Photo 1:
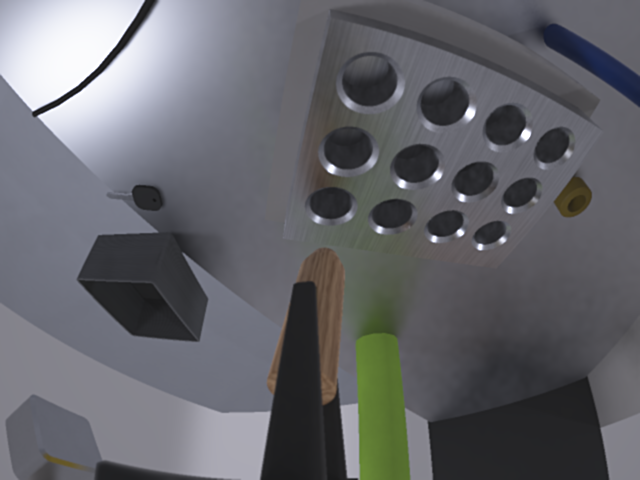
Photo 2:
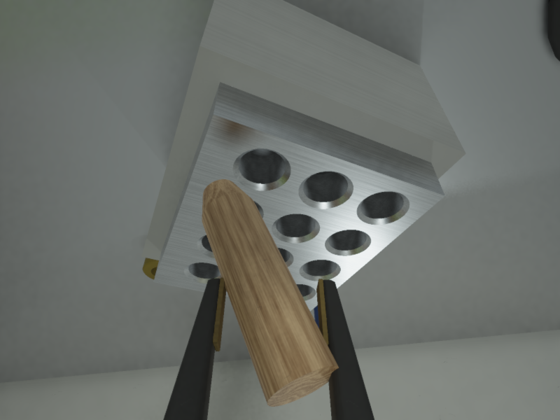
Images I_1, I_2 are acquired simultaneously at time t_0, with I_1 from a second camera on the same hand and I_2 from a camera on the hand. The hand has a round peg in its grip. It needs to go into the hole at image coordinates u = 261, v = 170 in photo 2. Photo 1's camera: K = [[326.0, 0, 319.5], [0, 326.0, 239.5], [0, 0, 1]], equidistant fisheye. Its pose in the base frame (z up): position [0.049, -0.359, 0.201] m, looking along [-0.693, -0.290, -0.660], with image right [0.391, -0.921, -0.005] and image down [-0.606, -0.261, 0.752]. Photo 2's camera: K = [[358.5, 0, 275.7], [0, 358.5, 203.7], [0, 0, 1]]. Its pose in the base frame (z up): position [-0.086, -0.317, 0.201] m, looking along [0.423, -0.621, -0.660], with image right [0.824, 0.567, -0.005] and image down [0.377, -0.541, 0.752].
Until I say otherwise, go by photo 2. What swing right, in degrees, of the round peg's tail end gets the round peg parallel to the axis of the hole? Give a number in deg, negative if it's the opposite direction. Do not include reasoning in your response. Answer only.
-22.5
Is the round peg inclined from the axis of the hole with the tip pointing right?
No
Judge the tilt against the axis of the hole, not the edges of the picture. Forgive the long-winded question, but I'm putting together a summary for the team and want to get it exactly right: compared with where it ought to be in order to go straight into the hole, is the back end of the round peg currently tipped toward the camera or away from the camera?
Toward
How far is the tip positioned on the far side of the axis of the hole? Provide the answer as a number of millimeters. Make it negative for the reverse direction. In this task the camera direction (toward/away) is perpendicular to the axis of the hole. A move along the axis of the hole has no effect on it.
-3.6
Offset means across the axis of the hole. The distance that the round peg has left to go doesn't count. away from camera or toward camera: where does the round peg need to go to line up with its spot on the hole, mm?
away from camera, 3.6 mm
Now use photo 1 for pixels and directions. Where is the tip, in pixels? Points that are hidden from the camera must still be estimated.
(324, 259)
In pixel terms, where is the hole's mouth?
(331, 207)
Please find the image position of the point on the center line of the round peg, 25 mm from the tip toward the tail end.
(318, 294)
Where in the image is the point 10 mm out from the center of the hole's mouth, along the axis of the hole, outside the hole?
(331, 224)
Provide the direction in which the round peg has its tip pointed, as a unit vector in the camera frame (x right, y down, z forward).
[0.10, -0.44, 0.89]
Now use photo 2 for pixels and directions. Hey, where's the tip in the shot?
(219, 192)
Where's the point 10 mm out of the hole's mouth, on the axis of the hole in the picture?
(261, 189)
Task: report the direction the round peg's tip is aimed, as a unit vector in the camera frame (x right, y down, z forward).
[-0.38, -0.68, 0.62]
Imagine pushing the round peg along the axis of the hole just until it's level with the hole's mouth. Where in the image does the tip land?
(224, 159)
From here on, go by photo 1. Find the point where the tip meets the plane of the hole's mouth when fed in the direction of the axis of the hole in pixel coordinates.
(324, 230)
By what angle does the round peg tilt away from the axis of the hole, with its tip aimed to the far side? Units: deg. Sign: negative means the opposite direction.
22.4
